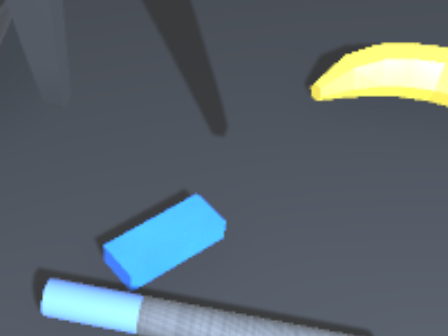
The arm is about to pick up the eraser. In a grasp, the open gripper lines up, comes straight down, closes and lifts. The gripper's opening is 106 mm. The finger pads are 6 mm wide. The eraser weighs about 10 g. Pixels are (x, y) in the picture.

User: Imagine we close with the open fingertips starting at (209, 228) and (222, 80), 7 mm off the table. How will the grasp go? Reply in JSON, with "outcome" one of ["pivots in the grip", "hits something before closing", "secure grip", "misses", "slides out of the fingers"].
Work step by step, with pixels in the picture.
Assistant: Way in: a finger hits the eraser at (212, 230).
Answer: {"outcome": "hits something before closing"}
